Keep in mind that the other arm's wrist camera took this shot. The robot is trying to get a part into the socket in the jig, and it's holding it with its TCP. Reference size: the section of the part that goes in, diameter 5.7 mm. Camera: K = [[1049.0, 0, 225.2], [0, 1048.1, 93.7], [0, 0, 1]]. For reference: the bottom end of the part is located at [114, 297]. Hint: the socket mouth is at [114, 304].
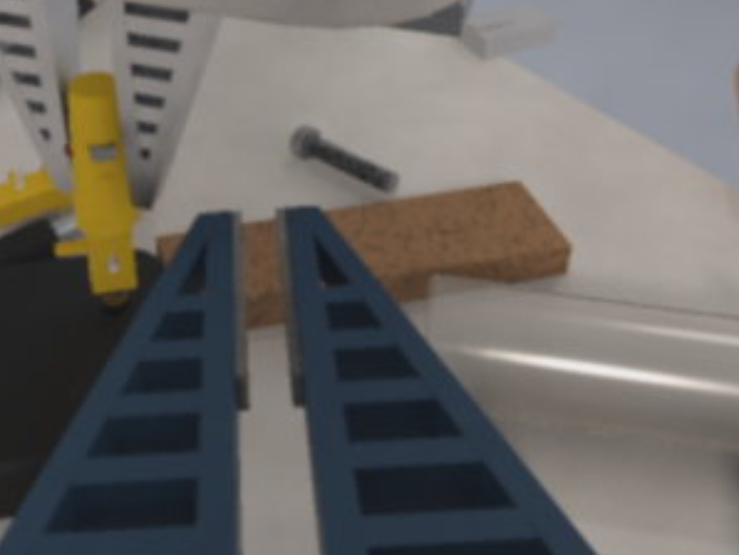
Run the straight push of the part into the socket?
Yes. It's lined up and straight, so guide it straight in.
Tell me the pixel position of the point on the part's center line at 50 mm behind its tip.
[95, 98]
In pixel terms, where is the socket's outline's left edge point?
[99, 305]
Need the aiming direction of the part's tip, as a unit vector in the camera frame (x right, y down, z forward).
[0.02, 0.86, 0.52]
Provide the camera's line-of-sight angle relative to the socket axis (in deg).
48 degrees
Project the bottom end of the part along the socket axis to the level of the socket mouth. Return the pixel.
[115, 304]
